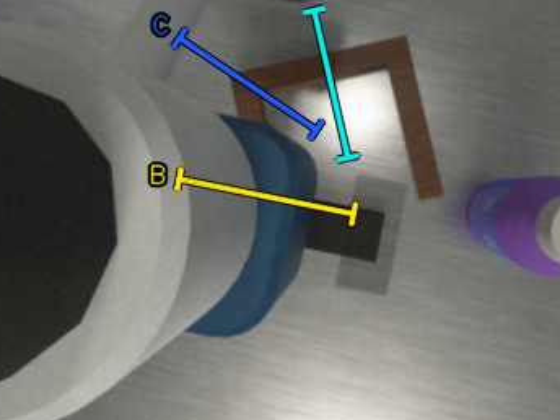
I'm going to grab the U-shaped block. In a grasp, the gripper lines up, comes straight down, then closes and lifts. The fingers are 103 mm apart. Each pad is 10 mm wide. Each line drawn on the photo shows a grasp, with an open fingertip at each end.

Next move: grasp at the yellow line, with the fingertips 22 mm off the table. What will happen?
The fingers miss it, and close on air.
